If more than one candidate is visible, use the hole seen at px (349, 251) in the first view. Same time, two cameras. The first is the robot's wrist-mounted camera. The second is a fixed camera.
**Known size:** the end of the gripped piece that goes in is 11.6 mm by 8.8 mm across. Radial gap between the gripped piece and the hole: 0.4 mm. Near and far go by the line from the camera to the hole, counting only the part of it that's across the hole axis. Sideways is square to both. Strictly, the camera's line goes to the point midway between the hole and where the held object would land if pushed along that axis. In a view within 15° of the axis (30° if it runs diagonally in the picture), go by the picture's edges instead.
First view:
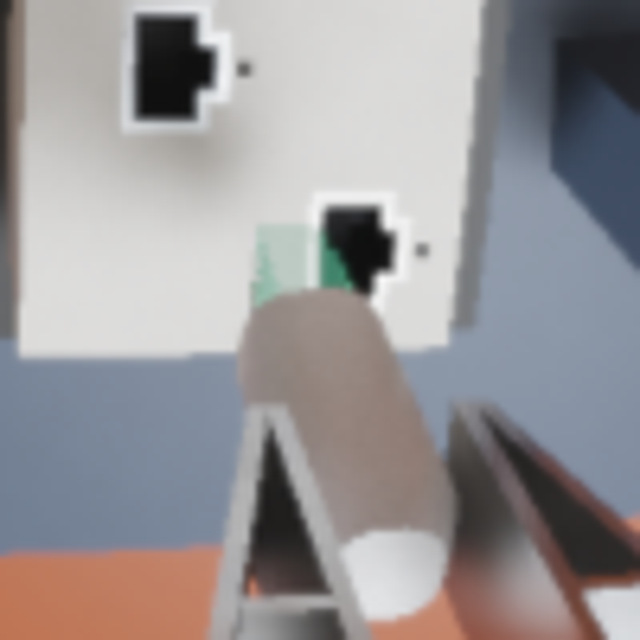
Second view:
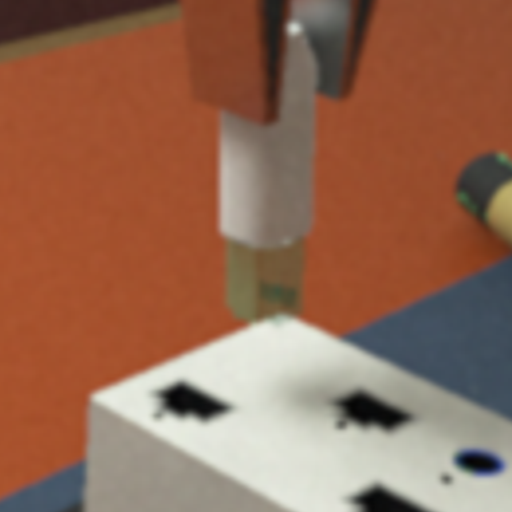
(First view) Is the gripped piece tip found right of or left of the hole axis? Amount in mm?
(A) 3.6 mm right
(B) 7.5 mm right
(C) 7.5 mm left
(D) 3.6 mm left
C
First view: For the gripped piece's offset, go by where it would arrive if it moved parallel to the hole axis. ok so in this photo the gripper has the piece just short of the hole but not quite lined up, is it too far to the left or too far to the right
too far to the left
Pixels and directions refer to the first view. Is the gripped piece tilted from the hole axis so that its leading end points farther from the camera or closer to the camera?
closer
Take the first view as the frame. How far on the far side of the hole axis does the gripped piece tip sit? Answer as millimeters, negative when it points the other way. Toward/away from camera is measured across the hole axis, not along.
-9.5
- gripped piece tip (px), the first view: (282, 272)
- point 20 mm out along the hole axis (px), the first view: (389, 328)
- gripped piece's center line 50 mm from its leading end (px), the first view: (387, 573)
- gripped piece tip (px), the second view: (264, 311)
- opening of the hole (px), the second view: (193, 401)
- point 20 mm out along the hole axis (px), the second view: (200, 299)
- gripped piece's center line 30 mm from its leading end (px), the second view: (267, 147)
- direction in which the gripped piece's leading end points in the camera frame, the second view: [0.06, 0.91, 0.42]
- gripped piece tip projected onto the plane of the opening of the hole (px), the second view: (256, 392)
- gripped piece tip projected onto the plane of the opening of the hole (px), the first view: (257, 213)
